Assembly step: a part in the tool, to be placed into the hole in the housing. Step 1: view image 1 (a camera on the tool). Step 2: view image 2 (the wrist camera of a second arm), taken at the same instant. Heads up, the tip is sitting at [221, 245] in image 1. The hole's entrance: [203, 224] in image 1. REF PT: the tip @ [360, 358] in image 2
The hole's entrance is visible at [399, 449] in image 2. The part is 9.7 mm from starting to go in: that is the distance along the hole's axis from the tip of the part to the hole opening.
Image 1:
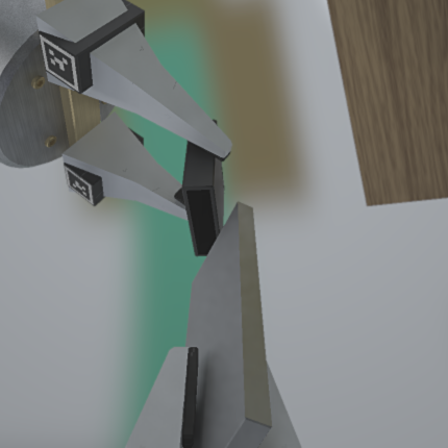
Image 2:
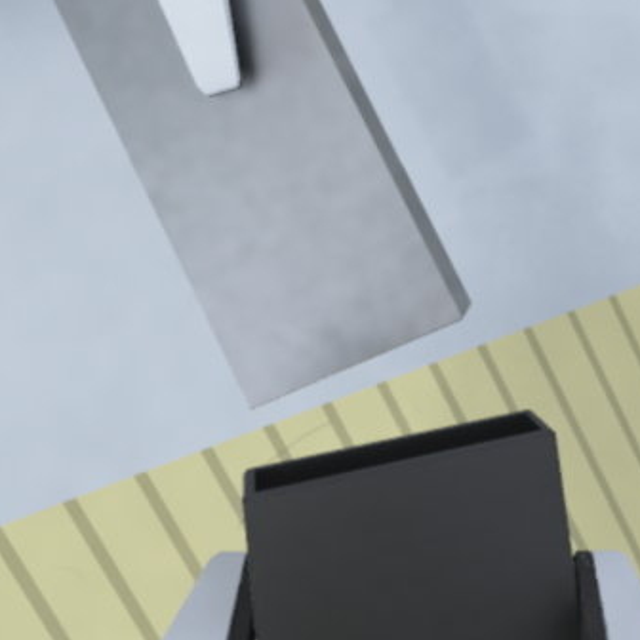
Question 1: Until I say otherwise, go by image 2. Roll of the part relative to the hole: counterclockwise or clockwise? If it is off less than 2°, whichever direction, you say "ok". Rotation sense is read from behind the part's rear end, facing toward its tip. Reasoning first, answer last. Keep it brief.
Across its tip, its midline runs from [259, 401] to [468, 311]
Matched to the hole, that would run from [243, 426] to [468, 294]
So it's rolled about 30° clockwise
So: clockwise

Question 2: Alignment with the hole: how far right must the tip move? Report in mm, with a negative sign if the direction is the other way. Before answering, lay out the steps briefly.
Tip at [360, 358], hole at [399, 449]
Gap along the axis ≈ 9.7 mm
Pushed straight in, it lands at [369, 437]
Its miss has a component of 28.3 px left
Scale that way ≈ 8.3 px/mm
Offset = 28.3 / 8.3 = 3.4 mm
So: 3.4

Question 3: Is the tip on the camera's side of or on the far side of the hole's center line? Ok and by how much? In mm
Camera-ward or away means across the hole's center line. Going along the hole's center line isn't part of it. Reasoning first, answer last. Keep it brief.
Image 2: tip at [360, 358], hole at [399, 449]
Image 1: tip at [221, 245], hole at [203, 224]
Let g be the gap along the axis, d the offset away from image 2's camera, and s the offset to the right in image 2
s ≈ -3.4 mm
In image 2 it looks 11.1 mm out along the axis: 0.95 g + 0.32 d + 0.01 s = 11.1
In image 1 it looks 5.8 mm across the axis (right is positive): 1.0 d + 0.03 s = 5.8
Solving: g = 9.7 mm, d = 5.9 mm
So: far side, 5.9 mm

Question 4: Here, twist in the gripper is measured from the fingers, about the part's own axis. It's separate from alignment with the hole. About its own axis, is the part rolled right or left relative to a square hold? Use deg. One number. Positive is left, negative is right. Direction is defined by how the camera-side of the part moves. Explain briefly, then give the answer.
Across its tip, its midline runs from [259, 401] to [468, 311]
Square in the fingers, that would run from [244, 423] to [469, 296]
So it's rolled about 25° left
So: 25

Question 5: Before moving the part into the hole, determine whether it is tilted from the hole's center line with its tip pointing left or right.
right

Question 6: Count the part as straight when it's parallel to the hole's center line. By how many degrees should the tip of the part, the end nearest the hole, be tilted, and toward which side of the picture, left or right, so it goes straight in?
20° to the left
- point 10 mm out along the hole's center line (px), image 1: [201, 252]
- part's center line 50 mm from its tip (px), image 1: [218, 408]
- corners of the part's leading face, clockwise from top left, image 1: [237, 200], [252, 207], [206, 288], [192, 282]
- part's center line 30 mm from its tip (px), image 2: [255, 144]
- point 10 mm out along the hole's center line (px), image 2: [388, 363]
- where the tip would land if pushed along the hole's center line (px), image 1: [222, 218]

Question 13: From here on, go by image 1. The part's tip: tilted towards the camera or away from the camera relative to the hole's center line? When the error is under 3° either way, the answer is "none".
away
